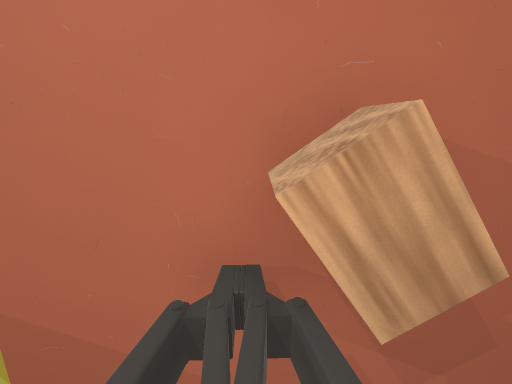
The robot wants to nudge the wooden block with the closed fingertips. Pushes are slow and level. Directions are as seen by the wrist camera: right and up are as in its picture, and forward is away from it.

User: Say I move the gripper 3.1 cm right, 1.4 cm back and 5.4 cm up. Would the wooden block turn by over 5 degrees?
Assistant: Yes.

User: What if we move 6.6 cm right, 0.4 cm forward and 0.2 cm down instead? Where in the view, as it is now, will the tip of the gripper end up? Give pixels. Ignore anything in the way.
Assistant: (369, 282)
